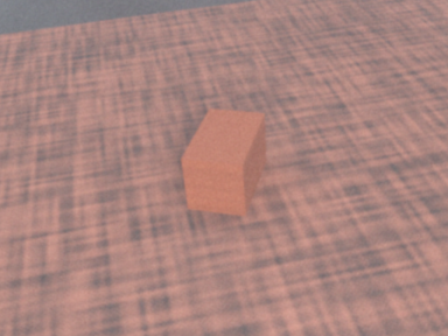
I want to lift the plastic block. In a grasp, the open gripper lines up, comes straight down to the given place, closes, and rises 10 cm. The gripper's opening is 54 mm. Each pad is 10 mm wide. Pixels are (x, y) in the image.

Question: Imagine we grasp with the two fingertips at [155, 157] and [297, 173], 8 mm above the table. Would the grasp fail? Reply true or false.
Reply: false
